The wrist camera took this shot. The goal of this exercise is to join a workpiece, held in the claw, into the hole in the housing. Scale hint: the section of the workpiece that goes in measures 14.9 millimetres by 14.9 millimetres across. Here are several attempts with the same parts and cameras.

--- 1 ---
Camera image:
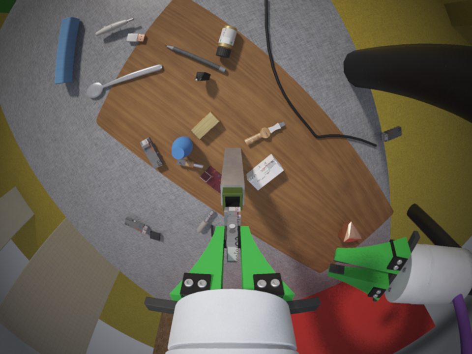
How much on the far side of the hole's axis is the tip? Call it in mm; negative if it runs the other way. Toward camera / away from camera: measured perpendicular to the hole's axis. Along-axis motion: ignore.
0.0

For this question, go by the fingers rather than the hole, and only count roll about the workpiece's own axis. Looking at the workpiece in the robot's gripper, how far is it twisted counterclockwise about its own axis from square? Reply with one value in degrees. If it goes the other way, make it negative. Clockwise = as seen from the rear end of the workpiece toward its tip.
0.0

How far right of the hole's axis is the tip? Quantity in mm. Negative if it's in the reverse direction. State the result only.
0.0

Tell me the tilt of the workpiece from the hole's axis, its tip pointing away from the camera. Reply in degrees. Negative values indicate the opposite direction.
0.0
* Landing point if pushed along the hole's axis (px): (232, 202)
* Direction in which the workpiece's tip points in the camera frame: [-0.01, -0.44, 0.90]
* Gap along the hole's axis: 18.3 mm

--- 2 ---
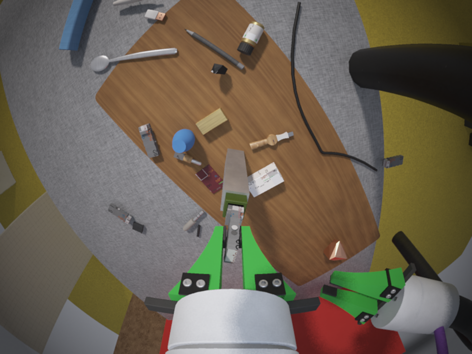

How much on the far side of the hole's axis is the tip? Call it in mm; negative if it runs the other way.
-0.1

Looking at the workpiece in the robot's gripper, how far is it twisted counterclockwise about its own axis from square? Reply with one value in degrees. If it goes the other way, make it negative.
-10.0

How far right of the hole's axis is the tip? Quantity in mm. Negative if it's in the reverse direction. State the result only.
0.0

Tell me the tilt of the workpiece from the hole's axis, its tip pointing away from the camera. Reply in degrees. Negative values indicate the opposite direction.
-3.7
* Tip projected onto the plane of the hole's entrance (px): (234, 210)
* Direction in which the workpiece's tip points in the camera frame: [0.06, -0.51, 0.86]
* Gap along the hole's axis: 1.9 mm
